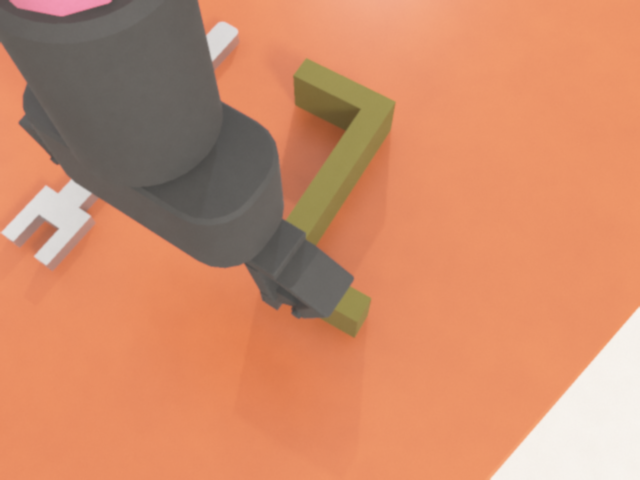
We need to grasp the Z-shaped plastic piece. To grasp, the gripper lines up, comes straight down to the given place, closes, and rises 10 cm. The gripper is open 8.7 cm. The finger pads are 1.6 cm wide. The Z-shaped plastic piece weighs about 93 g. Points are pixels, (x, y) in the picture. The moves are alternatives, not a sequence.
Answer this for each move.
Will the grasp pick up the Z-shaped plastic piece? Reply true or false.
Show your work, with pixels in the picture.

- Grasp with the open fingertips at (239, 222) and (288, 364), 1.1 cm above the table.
Way in: clear.
The fingers overlap it by 2.0 cm from their tips.
They meet a corner or a slope.
That's too steep for friction to hold.
Answer: false

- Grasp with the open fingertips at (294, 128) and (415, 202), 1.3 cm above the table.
Way in: clear.
The fingers overlap it by 1.8 cm from their tips.
Width at the pads: 1.5 cm
Once gripped, the pads press on it head-on.
Weight: about 93 g
Center of mass: (329, 191), 2.4 cm horizontally from the middle of where it's gripped
The pads can hold that.
Answer: true

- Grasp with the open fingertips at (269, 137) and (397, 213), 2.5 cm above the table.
Way in: clear.
The fingers overlap it by 0.6 cm from their tips.
Width at the pads: 1.5 cm
Once gripped, the pads press on it head-on.
Weight: about 93 g
Center of mass: (329, 191), 0.6 cm horizontally from the middle of where it's gripped
The pads can hold that.
Answer: true

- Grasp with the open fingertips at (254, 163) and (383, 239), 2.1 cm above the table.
Way in: clear.
The fingers overlap it by 1.0 cm from their tips.
Width at the pads: 1.5 cm
Once gripped, the pads press on it head-on.
Weight: about 93 g
Center of mass: (329, 191), 1.1 cm horizontally from the middle of where it's gripped
The pads can hold that.
Answer: true

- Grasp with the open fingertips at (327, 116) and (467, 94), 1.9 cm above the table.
Way in: clear.
The fingers overlap it by 1.2 cm from their tips.
Width at the pads: 3.0 cm
Once gripped, the pads press on it about 20° from head-on.
Weight: about 93 g
Center of mass: (329, 191), 5.7 cm horizontally from the middle of where it's gripped
The pads can hold that.
Answer: true
